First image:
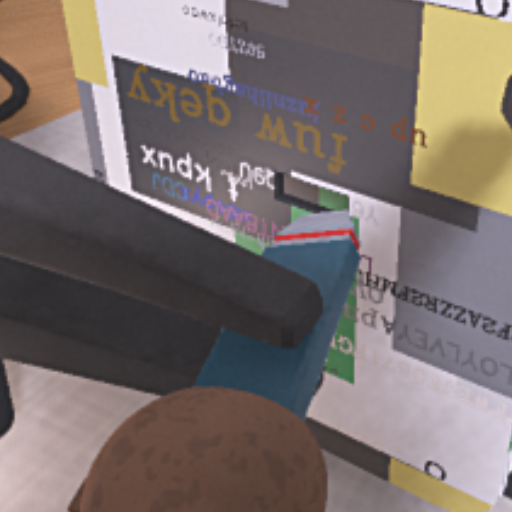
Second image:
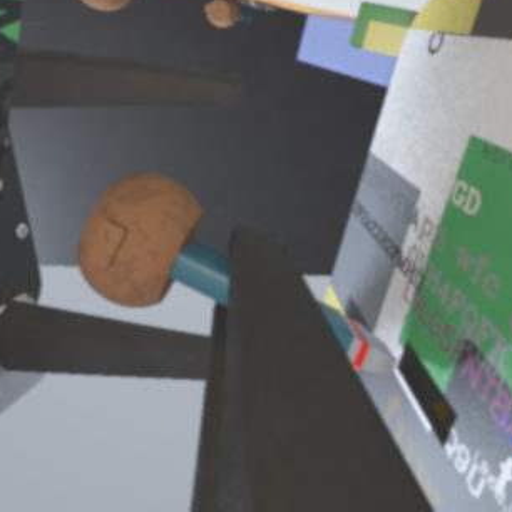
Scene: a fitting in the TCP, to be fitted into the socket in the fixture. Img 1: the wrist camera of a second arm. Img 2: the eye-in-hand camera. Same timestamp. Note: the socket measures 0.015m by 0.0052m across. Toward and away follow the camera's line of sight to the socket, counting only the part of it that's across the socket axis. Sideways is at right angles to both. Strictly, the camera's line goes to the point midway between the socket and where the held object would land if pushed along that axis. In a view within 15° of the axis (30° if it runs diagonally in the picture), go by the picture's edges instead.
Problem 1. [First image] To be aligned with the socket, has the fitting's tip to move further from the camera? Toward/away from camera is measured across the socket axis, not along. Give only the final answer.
Yes
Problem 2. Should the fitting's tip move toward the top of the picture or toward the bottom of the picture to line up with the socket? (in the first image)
Up
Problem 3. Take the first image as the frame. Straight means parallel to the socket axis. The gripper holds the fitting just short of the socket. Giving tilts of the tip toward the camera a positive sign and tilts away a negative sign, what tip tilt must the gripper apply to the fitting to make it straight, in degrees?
+4°
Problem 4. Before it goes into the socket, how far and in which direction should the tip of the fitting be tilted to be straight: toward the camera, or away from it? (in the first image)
4° toward the camera
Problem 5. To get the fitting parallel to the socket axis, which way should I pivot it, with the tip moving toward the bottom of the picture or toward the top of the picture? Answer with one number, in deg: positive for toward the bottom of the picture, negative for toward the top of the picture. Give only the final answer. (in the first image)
19
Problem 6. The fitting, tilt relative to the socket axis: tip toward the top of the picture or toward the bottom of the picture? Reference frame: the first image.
Up
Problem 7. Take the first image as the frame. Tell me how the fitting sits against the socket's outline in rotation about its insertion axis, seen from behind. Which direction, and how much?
Counterclockwise, 17 degrees
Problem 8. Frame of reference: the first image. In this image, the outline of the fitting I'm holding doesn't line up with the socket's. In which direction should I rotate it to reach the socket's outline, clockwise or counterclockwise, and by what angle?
Clockwise, 17°.
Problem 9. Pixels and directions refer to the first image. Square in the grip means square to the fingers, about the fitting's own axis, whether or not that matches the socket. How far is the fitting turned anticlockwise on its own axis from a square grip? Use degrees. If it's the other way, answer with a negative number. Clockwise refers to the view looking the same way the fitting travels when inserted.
18
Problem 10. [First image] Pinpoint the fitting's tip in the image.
(327, 217)
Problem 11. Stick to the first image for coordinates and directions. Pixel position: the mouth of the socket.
(310, 197)
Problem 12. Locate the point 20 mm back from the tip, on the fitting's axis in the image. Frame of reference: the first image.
(289, 306)
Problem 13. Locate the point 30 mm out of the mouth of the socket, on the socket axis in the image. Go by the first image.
(189, 289)
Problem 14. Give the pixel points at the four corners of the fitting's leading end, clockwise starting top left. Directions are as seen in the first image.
(303, 214), (348, 209), (352, 220), (308, 225)
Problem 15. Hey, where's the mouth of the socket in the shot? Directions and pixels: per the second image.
(423, 388)
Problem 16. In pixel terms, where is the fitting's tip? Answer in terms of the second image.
(388, 357)
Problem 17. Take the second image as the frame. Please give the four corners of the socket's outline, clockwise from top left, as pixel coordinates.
(407, 343), (454, 415), (442, 443), (398, 367)
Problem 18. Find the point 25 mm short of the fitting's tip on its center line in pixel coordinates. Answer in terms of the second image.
(257, 293)
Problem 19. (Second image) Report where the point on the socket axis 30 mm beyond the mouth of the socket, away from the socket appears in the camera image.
(246, 365)
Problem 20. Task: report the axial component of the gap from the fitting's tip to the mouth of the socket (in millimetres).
4
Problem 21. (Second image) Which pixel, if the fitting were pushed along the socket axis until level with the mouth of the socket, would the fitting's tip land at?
(406, 360)
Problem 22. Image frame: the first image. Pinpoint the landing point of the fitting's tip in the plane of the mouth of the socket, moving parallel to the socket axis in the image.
(339, 208)
